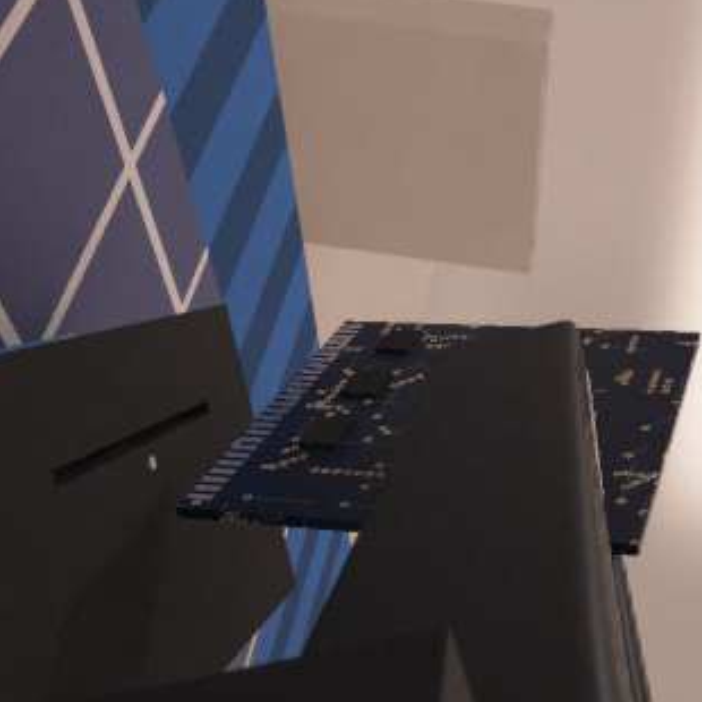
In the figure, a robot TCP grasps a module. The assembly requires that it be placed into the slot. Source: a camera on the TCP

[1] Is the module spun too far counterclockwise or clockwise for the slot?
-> Counterclockwise
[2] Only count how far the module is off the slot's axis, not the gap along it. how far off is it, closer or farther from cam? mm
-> farther, 3.1 mm
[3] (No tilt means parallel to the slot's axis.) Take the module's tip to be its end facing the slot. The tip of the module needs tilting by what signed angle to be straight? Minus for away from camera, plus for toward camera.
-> +11°
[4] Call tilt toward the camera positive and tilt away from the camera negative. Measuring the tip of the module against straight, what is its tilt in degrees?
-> -11°
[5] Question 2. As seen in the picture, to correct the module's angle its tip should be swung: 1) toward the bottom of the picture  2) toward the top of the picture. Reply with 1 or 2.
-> 1
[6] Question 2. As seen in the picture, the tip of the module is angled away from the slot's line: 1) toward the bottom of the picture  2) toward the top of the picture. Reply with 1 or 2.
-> 2
